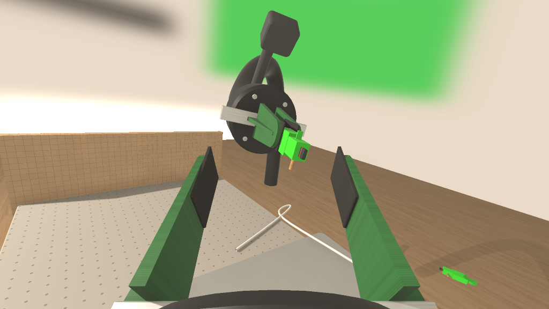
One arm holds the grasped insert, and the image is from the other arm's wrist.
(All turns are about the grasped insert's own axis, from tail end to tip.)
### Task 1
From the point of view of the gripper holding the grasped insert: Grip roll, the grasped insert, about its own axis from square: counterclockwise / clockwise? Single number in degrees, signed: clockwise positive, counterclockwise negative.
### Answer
0

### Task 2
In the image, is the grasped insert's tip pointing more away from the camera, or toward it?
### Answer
toward
